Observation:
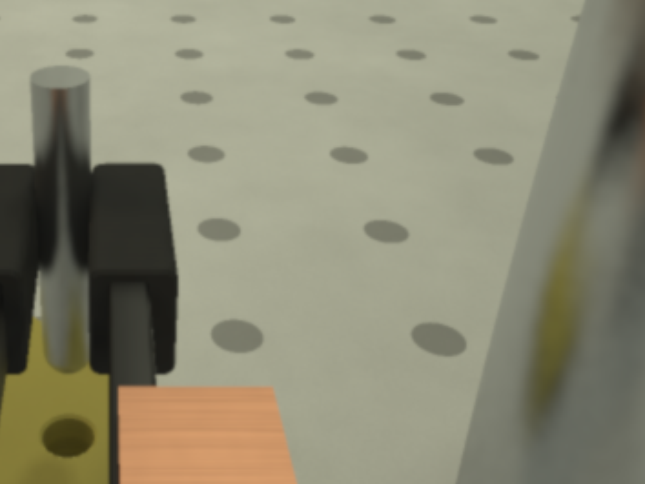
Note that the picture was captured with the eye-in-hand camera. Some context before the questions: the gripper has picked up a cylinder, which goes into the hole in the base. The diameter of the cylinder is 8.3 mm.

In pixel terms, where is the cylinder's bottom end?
(68, 367)

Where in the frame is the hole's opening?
(68, 435)

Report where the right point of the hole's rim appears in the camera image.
(94, 434)

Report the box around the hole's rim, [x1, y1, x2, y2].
[41, 416, 94, 455]

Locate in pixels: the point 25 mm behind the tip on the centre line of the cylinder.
(64, 238)

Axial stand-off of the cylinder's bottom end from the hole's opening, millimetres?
14 mm

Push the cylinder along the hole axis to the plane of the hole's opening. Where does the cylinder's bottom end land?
(70, 431)

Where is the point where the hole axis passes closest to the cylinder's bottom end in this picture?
(66, 370)

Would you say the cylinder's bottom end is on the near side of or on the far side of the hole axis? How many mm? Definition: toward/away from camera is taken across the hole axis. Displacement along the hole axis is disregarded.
1 mm to the far side

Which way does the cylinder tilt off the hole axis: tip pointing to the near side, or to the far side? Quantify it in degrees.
0 degrees
